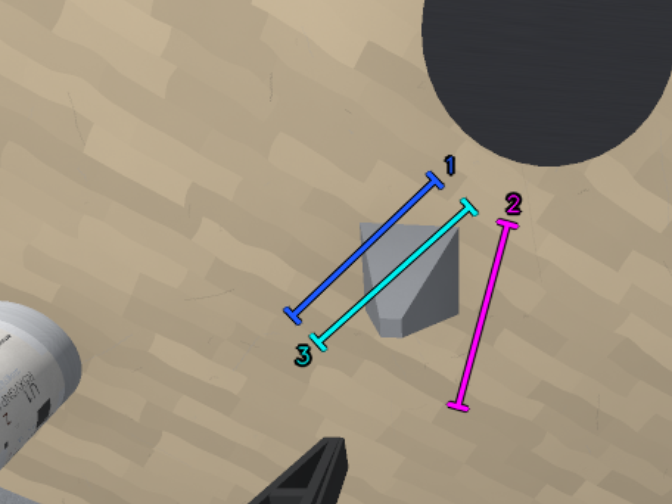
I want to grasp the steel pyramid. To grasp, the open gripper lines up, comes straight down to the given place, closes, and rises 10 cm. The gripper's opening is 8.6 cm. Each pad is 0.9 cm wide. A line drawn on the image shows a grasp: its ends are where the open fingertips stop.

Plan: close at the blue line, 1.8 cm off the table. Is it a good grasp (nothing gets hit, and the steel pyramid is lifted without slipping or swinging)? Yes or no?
No
